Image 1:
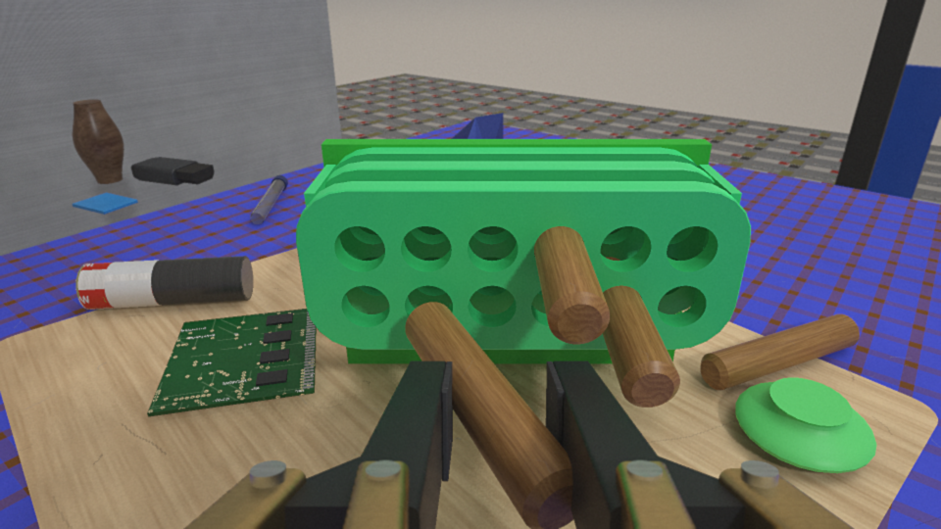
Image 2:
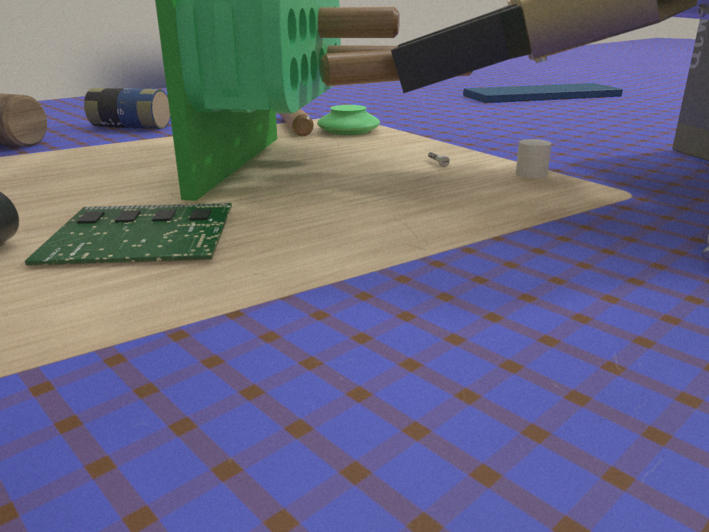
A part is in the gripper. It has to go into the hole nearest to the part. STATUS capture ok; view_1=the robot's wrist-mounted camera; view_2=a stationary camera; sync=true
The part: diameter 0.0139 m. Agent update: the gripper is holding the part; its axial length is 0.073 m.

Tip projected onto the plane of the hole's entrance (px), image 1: (428, 306)
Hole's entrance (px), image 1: (428, 306)
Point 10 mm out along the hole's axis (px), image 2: (326, 70)
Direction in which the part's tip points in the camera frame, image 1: [-0.41, -0.38, 0.83]
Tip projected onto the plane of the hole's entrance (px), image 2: (304, 70)
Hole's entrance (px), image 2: (304, 70)
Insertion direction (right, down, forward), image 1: [0.00, -0.45, 0.89]
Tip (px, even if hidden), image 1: (426, 321)
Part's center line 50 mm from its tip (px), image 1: (505, 430)
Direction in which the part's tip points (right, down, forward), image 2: [-0.97, 0.14, -0.22]
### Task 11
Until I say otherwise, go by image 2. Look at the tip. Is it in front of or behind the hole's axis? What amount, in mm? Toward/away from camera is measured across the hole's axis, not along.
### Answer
0 mm
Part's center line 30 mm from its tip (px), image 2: (386, 66)
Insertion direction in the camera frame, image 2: [-0.99, -0.06, 0.15]
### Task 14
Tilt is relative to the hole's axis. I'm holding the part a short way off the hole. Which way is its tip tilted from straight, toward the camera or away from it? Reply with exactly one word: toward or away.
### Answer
toward
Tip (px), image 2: (322, 70)
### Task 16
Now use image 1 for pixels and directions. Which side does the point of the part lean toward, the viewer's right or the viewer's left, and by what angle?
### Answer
The viewer's left, 23.4°
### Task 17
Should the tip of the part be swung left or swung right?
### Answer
It should be swung right.
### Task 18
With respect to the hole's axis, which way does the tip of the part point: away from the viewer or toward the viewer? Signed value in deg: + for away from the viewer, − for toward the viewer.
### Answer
6.3
